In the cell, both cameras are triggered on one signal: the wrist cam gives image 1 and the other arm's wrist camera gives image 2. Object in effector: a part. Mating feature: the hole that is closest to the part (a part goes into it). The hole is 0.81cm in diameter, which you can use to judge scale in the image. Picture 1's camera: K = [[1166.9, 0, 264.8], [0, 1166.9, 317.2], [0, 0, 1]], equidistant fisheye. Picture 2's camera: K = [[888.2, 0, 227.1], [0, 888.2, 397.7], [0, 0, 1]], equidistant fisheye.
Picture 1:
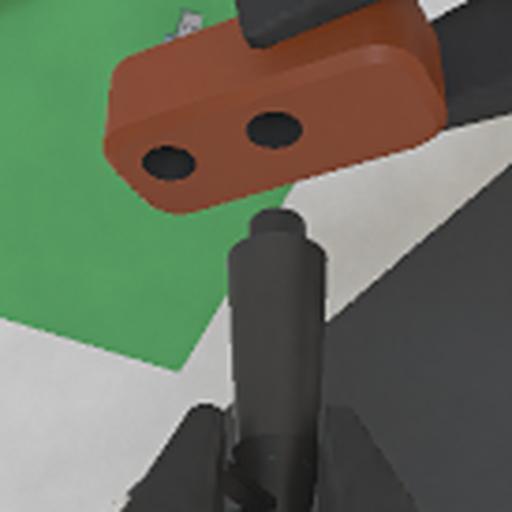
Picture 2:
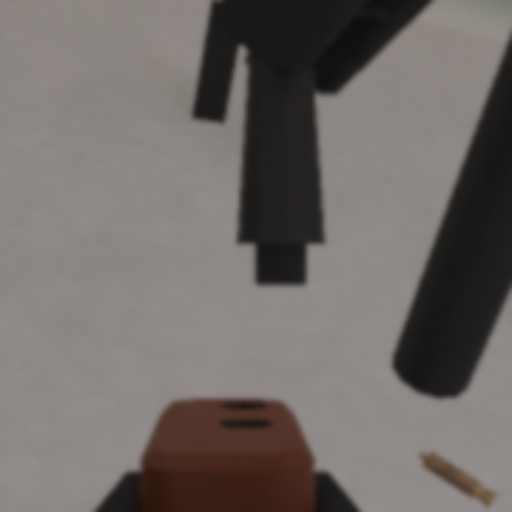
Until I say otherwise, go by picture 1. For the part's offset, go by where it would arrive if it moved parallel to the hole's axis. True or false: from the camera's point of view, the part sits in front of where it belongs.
True
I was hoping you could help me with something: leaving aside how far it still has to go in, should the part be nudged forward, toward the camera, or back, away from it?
back
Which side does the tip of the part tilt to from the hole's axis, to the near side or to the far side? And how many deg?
0°
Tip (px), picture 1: [277, 223]
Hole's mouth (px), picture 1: [274, 130]
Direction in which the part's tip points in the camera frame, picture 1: [0.00, -0.85, 0.52]
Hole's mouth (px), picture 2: [245, 423]
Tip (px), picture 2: [280, 285]
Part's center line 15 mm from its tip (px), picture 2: [280, 179]
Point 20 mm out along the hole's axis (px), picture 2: [246, 286]
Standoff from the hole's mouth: 20.3 mm
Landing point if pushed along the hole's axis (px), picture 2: [279, 426]
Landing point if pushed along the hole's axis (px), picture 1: [276, 104]
